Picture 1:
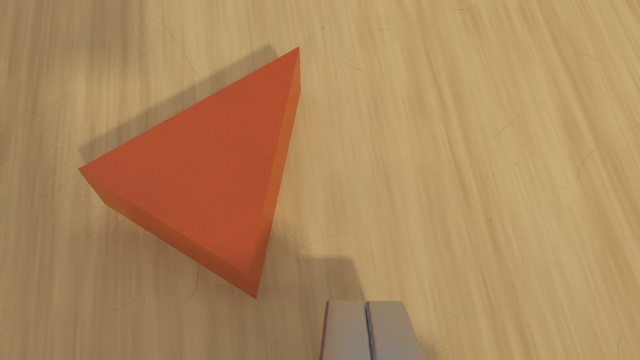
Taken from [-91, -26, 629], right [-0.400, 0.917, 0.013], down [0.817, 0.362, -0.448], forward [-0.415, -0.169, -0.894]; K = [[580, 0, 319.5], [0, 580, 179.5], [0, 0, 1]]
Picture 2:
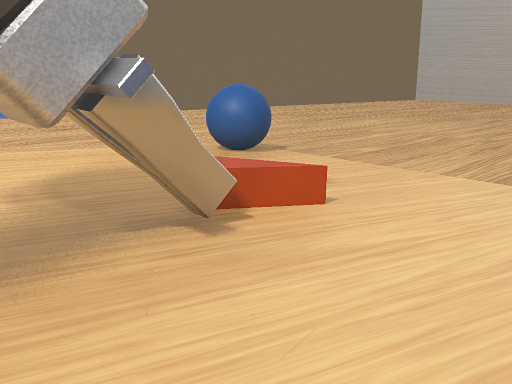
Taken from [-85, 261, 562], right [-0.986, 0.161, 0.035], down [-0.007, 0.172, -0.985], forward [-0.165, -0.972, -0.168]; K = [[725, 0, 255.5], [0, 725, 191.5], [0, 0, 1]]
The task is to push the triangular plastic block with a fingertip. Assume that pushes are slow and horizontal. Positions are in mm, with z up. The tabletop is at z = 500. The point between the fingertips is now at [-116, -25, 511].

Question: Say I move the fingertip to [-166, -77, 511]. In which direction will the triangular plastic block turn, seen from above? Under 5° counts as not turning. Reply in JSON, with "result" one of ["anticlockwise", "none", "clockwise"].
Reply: {"result": "anticlockwise"}

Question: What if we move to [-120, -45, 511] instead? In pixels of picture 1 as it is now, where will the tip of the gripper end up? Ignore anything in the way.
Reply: [279, 288]

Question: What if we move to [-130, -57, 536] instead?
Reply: [238, 175]
